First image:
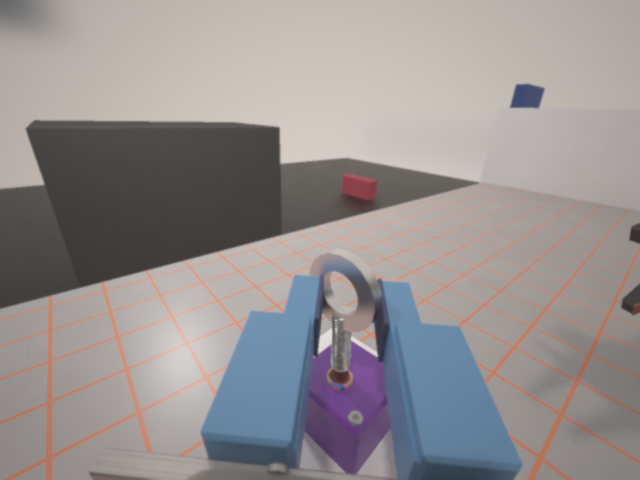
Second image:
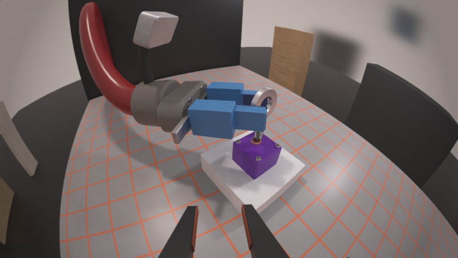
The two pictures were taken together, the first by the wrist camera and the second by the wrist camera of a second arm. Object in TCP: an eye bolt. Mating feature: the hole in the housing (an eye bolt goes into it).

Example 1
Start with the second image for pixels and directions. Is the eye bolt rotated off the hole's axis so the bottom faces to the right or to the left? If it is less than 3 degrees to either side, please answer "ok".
ok
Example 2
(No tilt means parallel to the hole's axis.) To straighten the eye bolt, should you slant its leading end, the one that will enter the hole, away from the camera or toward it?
away
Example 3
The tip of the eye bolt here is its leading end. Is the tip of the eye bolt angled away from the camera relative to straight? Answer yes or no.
no
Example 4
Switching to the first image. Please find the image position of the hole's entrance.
(339, 375)
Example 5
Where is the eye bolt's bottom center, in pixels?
(340, 365)
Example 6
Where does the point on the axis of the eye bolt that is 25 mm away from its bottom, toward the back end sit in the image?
(341, 326)
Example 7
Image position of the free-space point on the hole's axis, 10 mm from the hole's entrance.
(341, 361)
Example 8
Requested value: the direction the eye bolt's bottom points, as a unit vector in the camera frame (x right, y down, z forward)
[0.00, 0.92, 0.39]
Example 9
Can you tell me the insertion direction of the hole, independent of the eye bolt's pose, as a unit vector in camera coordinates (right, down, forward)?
[-0.03, 0.92, 0.40]
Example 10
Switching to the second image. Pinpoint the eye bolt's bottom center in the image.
(258, 137)
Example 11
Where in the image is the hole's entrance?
(255, 139)
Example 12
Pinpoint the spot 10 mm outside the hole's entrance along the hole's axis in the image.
(257, 133)
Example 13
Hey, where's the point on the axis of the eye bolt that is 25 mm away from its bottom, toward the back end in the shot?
(261, 120)
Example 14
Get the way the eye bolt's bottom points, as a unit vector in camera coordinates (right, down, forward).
[-0.05, 0.81, 0.58]
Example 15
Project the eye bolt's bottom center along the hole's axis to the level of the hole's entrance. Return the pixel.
(257, 140)
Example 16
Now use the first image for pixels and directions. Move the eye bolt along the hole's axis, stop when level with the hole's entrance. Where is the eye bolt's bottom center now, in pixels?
(339, 372)
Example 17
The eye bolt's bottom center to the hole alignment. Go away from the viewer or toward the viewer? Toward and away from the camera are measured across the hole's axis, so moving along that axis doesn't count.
toward
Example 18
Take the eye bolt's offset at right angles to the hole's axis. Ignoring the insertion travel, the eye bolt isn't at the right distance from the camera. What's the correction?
Bring it closer to the camera.
